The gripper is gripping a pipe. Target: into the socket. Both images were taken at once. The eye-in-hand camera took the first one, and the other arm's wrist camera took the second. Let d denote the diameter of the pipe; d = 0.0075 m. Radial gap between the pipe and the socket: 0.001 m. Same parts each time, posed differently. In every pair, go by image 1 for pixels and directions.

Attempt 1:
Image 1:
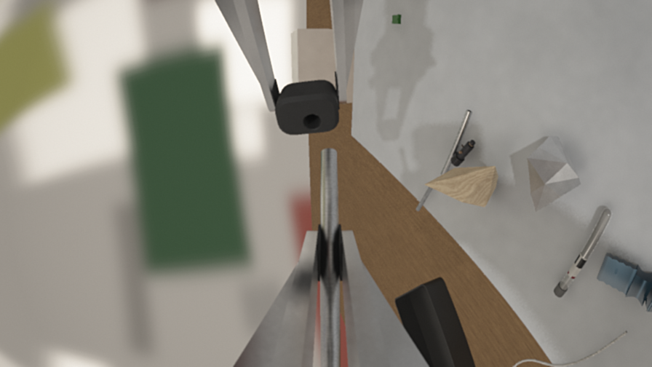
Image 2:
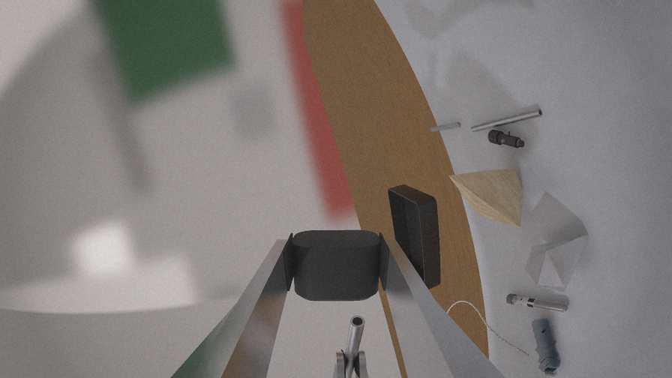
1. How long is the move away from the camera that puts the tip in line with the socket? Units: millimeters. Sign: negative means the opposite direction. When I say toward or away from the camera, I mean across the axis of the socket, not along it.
-3
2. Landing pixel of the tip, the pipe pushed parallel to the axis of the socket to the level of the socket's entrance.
[327, 127]

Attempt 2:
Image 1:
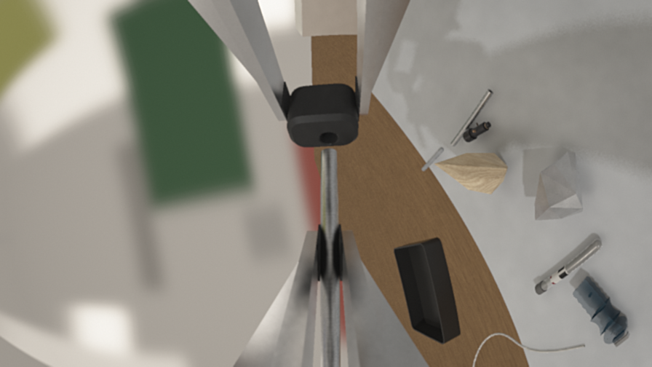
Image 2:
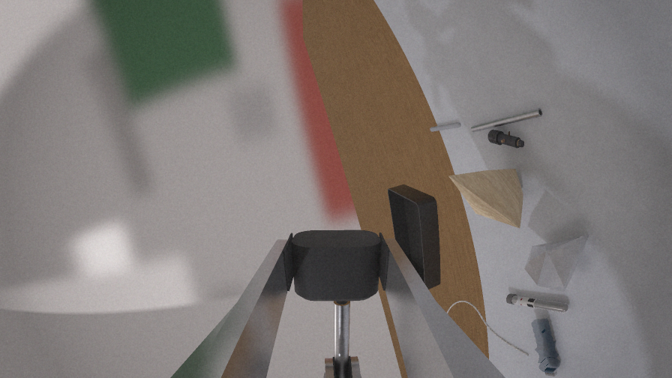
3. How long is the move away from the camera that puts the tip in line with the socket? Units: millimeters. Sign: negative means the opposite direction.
0
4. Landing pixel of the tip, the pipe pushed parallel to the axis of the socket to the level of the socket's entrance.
[328, 138]

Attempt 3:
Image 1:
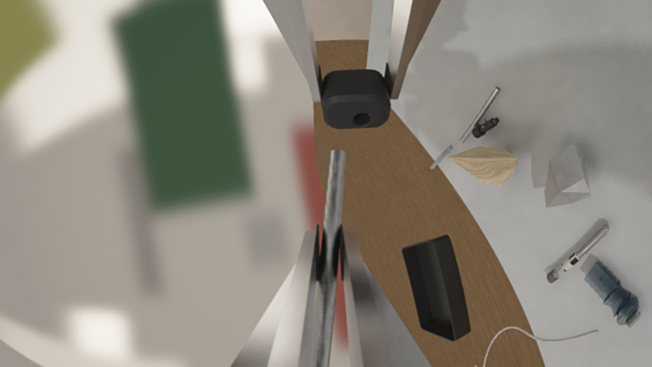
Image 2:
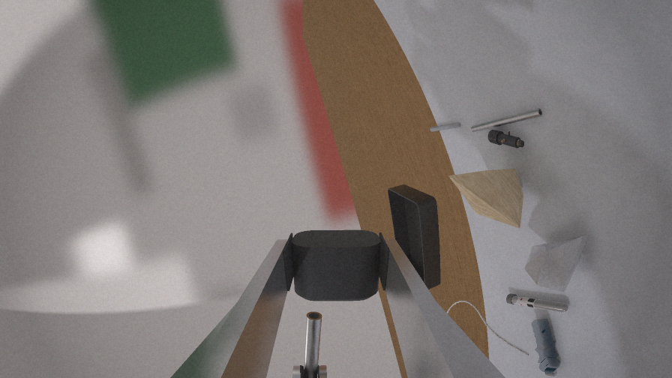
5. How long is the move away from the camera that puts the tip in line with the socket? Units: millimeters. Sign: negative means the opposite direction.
-2
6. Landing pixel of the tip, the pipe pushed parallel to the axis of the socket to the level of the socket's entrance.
[336, 125]
